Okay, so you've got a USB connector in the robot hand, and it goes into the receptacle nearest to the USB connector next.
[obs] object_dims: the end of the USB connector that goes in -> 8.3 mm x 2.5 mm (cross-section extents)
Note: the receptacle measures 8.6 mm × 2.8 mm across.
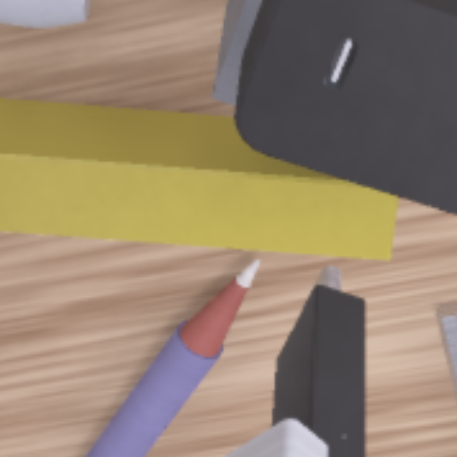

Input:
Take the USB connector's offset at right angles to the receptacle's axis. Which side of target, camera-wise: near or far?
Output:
Far.
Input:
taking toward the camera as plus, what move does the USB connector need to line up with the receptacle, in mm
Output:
+5 mm
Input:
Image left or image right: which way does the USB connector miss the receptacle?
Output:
Image left
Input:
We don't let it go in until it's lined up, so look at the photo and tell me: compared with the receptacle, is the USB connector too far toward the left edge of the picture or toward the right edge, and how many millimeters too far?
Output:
Toward the left edge, 1 mm
